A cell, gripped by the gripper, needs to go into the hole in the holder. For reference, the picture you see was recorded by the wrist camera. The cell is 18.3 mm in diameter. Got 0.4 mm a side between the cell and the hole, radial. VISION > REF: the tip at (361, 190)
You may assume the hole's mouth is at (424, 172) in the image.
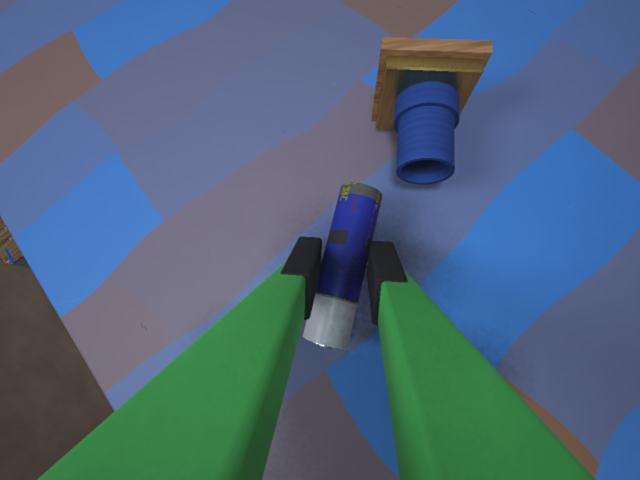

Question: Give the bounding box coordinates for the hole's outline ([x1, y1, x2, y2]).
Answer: [401, 160, 448, 182]
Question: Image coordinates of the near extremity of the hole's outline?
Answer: (427, 160)
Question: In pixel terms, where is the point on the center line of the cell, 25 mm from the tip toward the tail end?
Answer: (348, 246)
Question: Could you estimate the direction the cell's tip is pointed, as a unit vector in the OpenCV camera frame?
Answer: [0.25, -0.95, 0.18]
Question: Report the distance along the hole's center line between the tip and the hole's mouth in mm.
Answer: 8.9 mm
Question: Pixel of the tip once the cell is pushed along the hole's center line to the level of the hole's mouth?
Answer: (363, 172)
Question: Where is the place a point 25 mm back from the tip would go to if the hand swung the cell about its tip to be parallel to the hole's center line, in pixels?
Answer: (357, 246)
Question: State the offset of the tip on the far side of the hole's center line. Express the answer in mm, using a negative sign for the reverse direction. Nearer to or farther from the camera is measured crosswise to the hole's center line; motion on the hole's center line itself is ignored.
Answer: 0.4
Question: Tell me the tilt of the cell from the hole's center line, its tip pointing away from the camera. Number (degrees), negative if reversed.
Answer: -3
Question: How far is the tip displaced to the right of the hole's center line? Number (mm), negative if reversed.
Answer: -25.9
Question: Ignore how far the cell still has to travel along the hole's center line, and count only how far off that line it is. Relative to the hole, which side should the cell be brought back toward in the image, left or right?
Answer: Right
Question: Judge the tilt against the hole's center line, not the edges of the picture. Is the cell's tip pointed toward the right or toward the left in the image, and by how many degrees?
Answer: Toward the right, 9°
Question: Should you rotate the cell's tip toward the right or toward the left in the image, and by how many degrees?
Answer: Toward the left, 9°
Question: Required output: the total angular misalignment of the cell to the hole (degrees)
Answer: 10
